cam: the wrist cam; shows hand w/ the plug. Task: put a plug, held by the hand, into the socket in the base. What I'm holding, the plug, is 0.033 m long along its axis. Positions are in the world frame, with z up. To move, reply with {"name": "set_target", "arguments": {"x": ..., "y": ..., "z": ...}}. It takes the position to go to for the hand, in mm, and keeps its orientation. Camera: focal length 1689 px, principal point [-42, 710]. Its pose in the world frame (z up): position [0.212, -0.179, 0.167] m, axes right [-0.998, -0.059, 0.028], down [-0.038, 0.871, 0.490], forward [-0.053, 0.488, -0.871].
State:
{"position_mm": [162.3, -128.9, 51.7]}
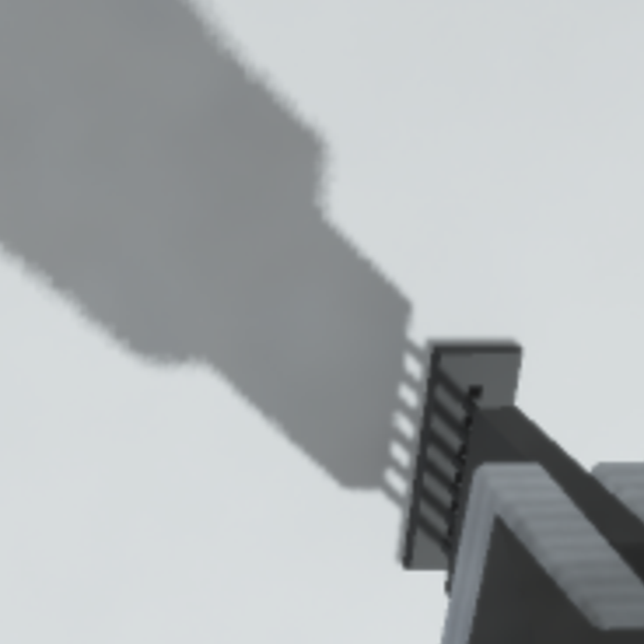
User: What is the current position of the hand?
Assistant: [162.3, -128.9, 51.7]
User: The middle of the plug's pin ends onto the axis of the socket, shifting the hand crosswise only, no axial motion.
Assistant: {"name": "set_target", "arguments": {"x": 161.6, "y": -129.7, "z": 51.7}}
